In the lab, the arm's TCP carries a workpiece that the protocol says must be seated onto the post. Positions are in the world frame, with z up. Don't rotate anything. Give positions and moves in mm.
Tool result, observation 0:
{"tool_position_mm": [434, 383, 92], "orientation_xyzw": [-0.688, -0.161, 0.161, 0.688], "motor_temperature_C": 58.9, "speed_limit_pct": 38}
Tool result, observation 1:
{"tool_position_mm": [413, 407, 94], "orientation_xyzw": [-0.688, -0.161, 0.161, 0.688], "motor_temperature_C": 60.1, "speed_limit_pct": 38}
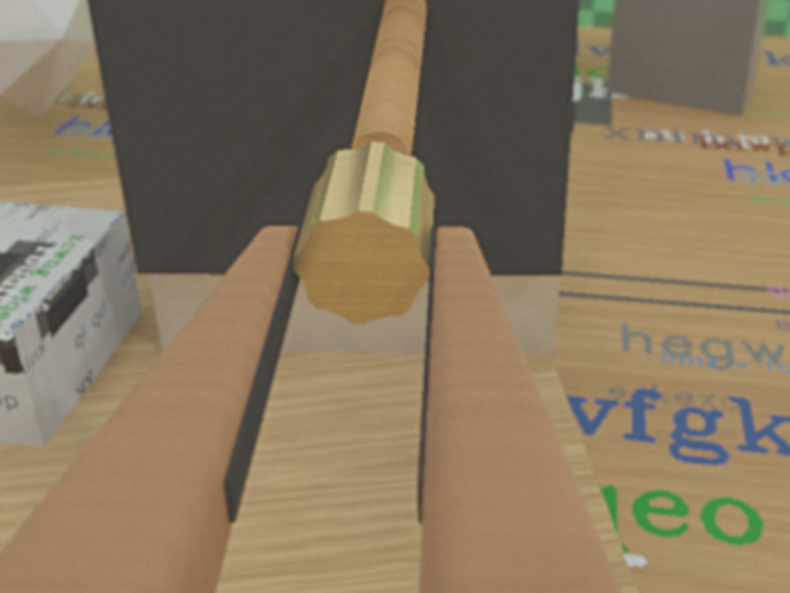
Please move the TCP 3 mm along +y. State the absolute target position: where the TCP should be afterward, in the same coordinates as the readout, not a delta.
[413, 410, 94]
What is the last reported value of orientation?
[-0.688, -0.161, 0.161, 0.688]
